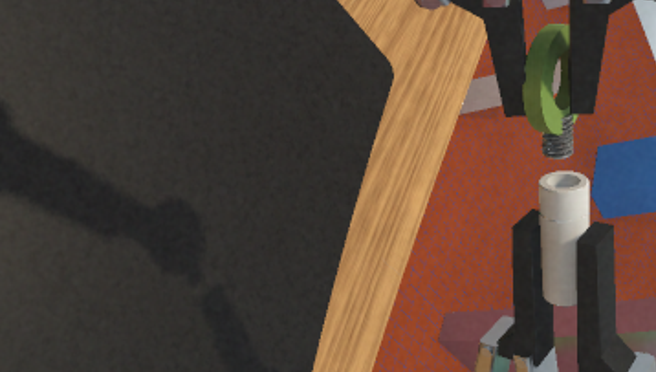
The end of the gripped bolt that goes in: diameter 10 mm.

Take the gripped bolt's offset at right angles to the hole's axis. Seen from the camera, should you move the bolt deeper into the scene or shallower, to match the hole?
Deeper

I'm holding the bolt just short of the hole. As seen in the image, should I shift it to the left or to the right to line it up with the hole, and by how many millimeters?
To the right, 1.7 mm

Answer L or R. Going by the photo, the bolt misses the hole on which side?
L
